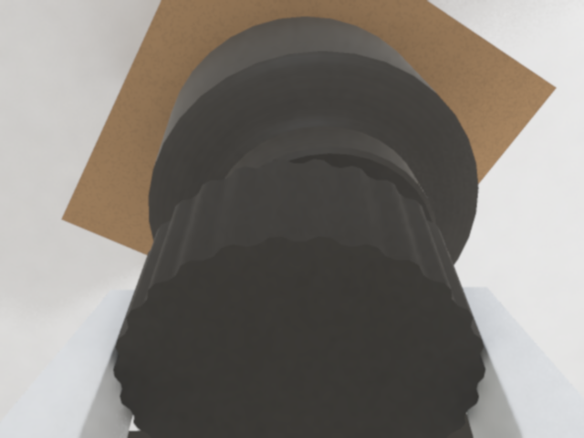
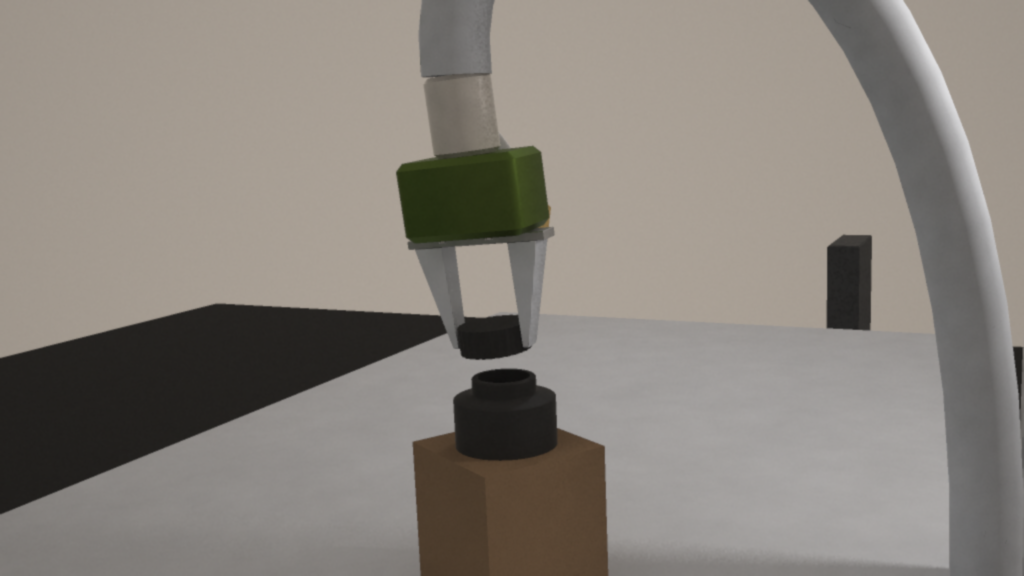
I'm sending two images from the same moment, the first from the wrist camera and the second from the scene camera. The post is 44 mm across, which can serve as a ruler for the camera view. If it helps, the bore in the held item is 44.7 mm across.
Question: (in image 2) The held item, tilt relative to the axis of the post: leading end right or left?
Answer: right
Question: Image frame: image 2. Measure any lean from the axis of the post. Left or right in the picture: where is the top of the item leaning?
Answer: Left
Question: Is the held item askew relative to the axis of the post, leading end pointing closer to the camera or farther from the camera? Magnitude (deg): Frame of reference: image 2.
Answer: 1 deg farther
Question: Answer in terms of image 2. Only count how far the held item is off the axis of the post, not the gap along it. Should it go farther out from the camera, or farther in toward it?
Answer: Farther in toward the camera, 6.4 mm.
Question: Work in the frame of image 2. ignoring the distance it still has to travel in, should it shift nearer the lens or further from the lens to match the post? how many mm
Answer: nearer the lens, 6.4 mm
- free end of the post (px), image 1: (324, 255)
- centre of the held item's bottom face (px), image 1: (298, 295)
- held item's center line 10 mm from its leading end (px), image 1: (298, 339)
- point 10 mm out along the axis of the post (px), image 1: (331, 287)
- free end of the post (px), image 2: (503, 376)
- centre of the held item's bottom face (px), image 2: (496, 349)
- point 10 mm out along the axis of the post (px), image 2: (503, 361)
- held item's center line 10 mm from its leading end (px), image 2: (494, 335)
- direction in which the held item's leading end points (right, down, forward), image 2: [0.13, 0.98, 0.17]
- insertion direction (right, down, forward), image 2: [0.04, 0.99, 0.16]
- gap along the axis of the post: 0.0168 m
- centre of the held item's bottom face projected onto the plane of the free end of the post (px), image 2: (497, 374)
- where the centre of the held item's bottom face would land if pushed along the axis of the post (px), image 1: (290, 239)
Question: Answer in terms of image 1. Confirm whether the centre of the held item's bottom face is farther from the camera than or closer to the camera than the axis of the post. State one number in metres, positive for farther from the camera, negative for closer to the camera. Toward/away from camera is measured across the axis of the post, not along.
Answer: -0.0049
